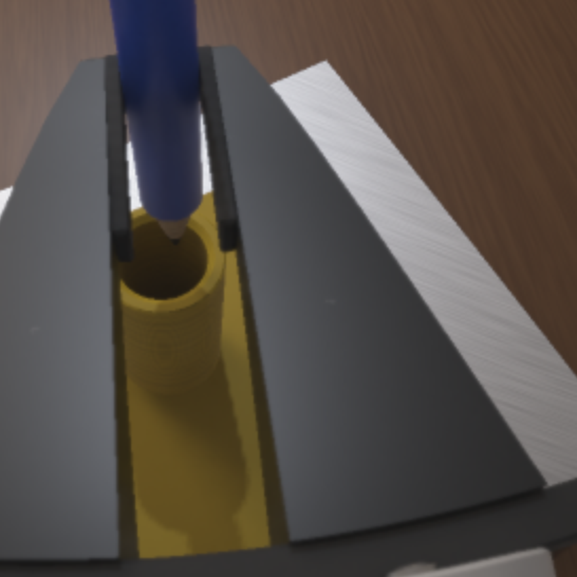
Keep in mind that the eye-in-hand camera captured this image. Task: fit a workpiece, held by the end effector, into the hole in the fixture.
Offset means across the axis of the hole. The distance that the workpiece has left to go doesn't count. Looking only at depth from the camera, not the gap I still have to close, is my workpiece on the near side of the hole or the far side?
It's on the far side.
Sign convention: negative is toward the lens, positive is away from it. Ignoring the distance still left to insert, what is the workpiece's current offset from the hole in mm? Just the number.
1.9
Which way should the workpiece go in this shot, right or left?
It should go left.
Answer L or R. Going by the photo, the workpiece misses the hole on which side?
R
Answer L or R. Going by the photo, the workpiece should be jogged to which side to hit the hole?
L
